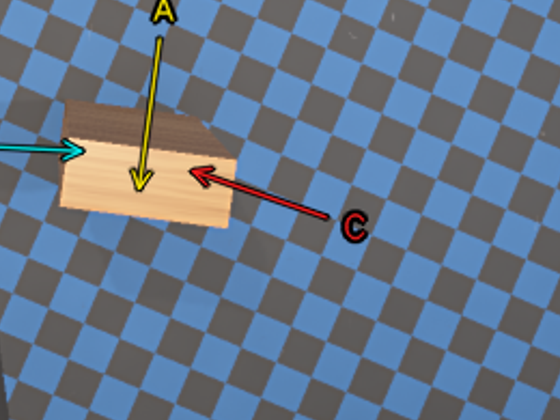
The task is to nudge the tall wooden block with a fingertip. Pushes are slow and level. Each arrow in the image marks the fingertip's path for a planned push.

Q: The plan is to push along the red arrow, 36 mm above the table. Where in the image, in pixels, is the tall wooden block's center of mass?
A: (136, 155)

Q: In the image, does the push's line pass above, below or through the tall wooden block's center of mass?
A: Through it

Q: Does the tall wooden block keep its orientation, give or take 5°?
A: Yes
